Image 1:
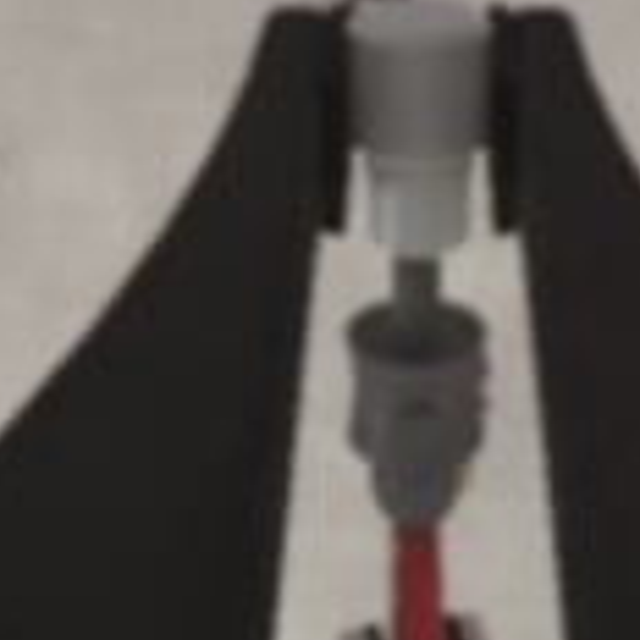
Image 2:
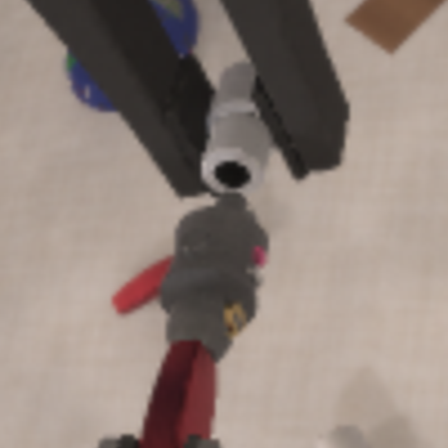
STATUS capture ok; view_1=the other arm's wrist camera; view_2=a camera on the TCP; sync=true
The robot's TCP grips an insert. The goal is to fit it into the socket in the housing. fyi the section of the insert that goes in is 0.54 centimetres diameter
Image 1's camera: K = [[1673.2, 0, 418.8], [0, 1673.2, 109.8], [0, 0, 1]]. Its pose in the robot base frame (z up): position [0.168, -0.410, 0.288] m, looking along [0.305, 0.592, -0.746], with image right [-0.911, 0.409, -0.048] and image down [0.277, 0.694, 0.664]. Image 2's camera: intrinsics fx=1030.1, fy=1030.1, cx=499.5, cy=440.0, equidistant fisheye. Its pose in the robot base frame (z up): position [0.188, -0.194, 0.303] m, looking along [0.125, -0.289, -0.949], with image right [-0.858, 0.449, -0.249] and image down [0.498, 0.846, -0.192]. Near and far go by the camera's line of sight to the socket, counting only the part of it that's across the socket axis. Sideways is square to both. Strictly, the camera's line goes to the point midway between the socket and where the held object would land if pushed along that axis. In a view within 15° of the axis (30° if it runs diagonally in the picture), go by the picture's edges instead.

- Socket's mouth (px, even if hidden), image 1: (419, 235)
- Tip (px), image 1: (415, 255)
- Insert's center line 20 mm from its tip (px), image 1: (416, 419)
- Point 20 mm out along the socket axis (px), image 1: (419, 403)
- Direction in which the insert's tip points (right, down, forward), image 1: [0.00, -0.93, -0.36]
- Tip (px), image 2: (232, 201)
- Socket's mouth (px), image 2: (232, 174)
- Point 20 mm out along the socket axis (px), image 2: (208, 263)
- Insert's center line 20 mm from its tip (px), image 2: (209, 292)
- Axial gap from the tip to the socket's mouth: 0.0036 m
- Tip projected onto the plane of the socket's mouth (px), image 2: (236, 186)
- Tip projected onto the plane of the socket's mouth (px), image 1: (415, 224)
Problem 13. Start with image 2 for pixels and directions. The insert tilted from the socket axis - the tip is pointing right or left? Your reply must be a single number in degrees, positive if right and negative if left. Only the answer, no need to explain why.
0
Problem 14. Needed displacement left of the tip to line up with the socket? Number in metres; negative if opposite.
+0.0012
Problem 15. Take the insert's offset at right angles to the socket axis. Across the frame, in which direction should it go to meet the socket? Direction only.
left
